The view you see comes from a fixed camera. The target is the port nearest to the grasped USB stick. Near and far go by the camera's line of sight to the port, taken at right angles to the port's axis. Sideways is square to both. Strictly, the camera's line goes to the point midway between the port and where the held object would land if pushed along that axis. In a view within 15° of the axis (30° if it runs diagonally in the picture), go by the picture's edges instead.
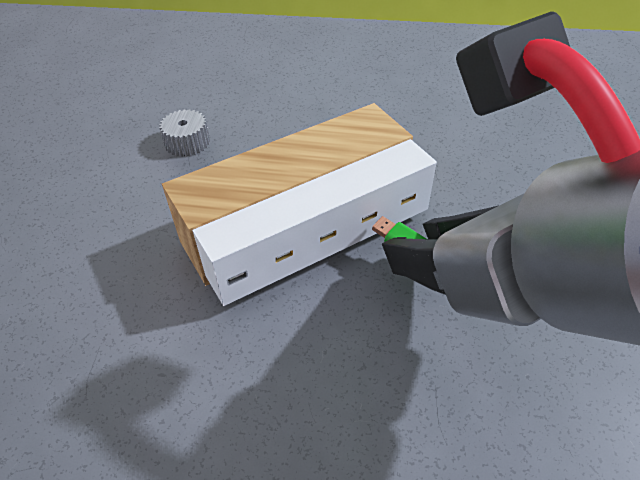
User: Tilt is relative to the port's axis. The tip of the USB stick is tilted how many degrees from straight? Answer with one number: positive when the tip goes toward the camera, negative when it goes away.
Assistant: +16°
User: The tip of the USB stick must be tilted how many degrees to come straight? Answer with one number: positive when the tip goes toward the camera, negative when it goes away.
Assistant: -16°
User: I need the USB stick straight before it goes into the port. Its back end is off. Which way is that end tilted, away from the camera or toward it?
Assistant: Away from the camera.
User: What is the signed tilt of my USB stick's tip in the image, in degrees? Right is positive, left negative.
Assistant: -14°
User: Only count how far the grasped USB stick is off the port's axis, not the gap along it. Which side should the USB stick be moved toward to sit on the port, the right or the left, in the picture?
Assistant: left
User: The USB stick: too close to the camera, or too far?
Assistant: Too far
